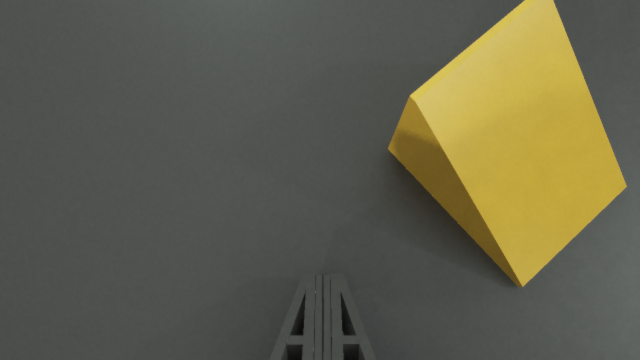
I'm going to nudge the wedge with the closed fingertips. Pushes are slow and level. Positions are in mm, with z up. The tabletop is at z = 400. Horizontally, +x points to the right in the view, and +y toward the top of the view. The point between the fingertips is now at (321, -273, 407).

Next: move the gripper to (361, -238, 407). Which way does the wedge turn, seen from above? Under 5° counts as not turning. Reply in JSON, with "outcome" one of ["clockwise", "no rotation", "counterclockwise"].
{"outcome": "no rotation"}

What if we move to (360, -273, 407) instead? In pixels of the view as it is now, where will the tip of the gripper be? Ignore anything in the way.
(461, 289)

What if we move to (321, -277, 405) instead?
(323, 305)

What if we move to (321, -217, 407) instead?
(323, 109)

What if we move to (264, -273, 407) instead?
(128, 289)
